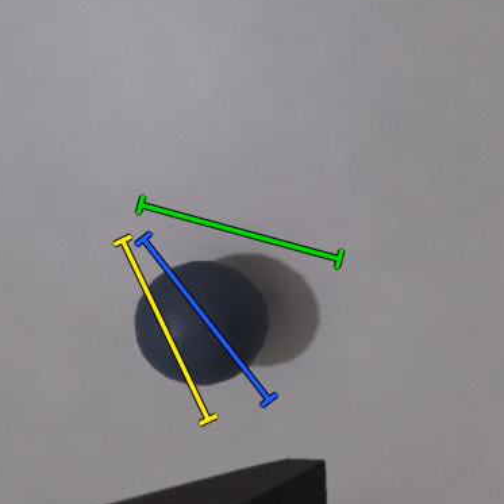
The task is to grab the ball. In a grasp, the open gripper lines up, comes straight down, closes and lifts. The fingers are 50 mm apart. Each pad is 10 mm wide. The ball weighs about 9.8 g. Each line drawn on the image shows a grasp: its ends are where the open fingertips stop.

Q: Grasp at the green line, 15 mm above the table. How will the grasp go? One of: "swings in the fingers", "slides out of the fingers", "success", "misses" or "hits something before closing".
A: misses
